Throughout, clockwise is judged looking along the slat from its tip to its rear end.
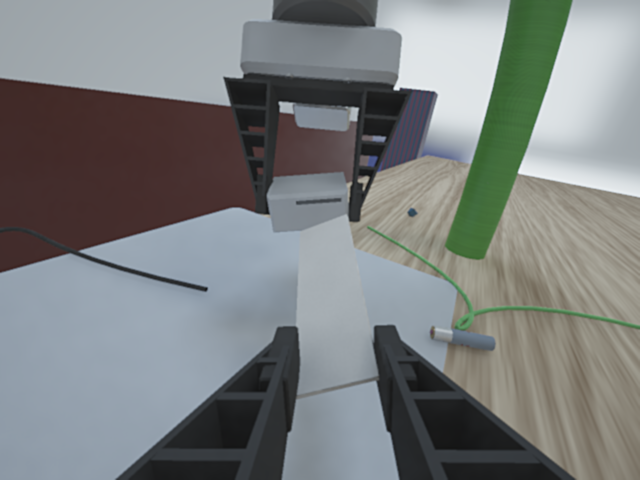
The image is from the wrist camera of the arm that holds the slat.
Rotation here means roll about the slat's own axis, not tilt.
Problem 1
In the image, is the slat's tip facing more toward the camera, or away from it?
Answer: away
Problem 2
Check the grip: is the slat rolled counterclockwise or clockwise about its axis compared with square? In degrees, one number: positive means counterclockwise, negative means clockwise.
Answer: -20
